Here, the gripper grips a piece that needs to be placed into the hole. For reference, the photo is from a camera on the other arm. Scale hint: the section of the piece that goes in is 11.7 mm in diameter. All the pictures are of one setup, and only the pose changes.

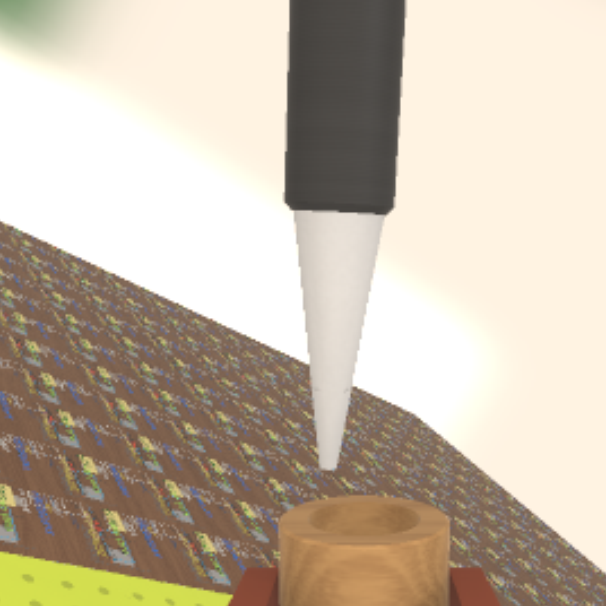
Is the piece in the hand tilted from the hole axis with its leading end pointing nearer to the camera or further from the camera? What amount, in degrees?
4° further
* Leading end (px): (328, 467)
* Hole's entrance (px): (364, 517)
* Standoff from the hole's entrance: 7.2 mm

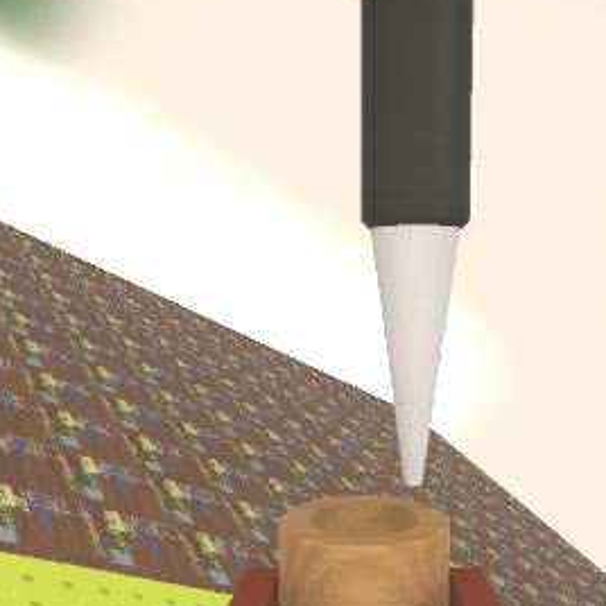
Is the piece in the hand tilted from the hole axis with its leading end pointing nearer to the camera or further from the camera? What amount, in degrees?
1° nearer
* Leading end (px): (413, 483)
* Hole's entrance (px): (364, 517)
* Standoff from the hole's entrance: 5.2 mm

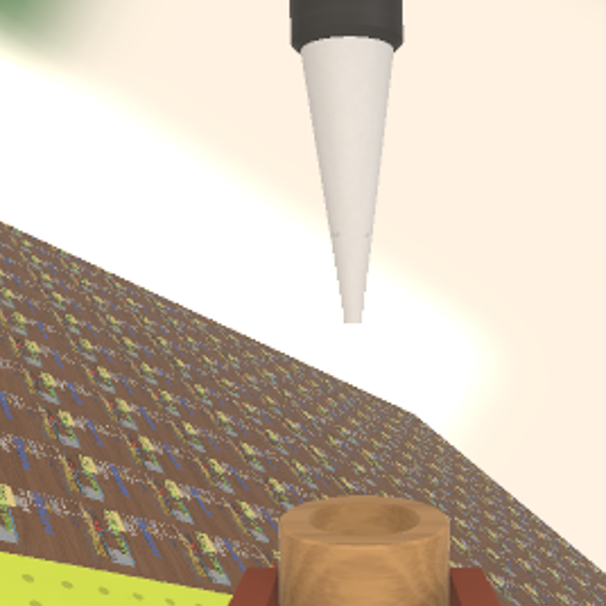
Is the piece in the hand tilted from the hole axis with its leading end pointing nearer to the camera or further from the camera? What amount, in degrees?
1° nearer
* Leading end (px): (353, 323)
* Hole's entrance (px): (364, 517)
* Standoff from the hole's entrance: 26.9 mm

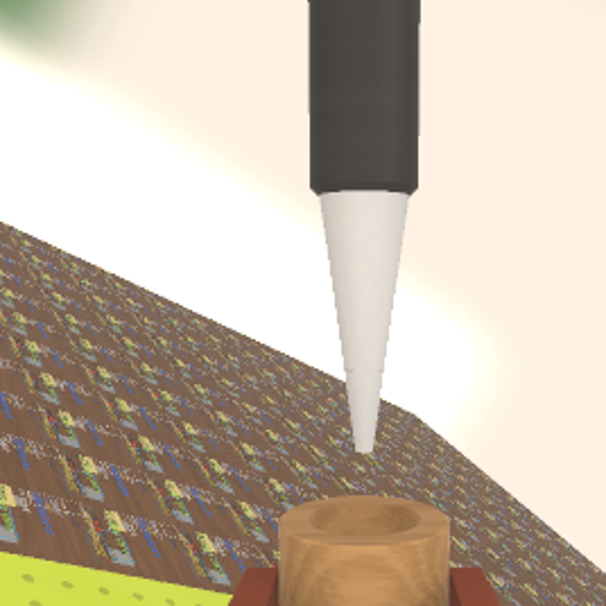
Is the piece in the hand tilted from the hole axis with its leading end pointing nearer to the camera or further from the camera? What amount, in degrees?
0°
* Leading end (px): (364, 451)
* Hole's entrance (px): (364, 517)
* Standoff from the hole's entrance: 9.5 mm

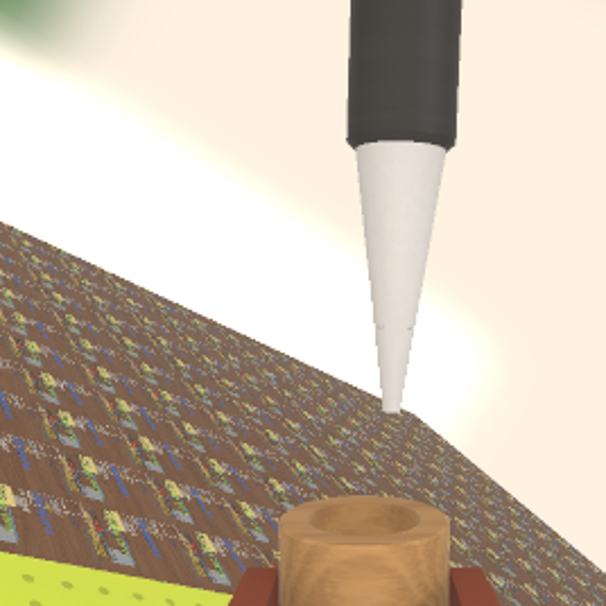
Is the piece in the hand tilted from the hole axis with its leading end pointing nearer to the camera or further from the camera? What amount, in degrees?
2° nearer
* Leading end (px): (391, 411)
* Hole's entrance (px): (364, 517)
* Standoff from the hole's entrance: 15.1 mm

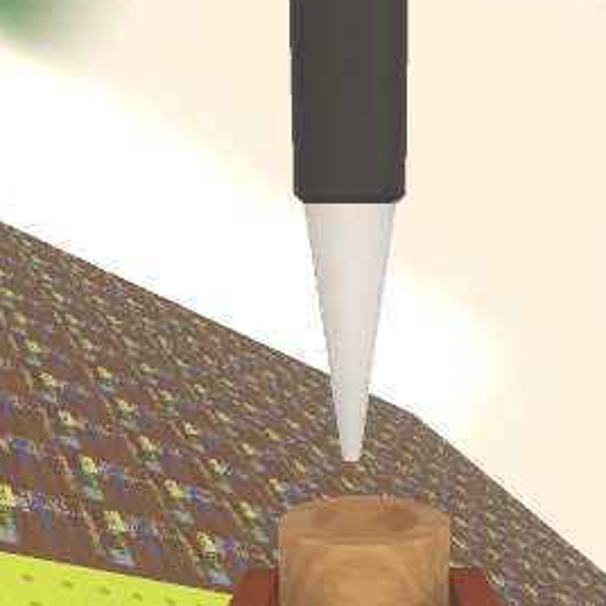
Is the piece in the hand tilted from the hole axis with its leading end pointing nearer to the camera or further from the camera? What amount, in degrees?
6° further
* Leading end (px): (351, 458)
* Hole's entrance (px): (364, 517)
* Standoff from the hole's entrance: 8.5 mm

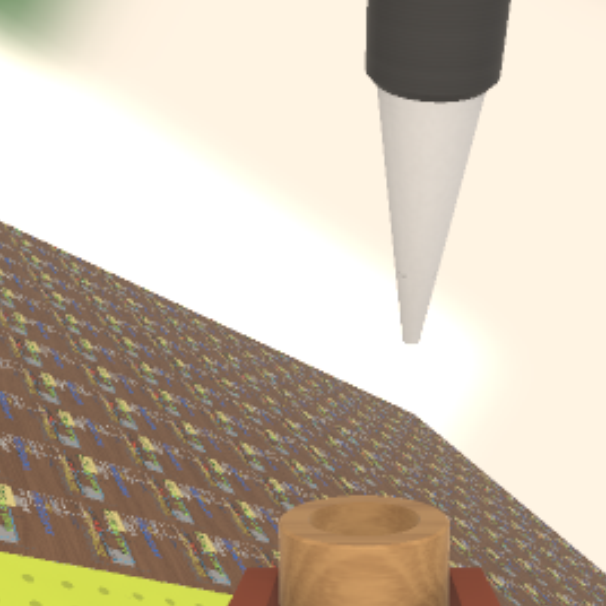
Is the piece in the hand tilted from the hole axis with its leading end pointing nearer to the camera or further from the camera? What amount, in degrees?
32° further
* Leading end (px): (411, 339)
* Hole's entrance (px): (364, 517)
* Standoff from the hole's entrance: 24.6 mm

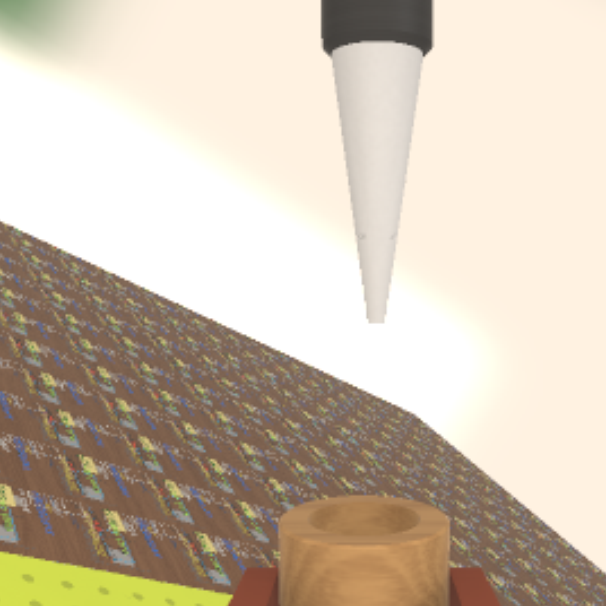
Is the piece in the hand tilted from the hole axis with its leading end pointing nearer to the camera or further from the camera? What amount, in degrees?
0°
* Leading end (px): (376, 323)
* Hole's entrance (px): (364, 517)
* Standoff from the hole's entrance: 26.8 mm
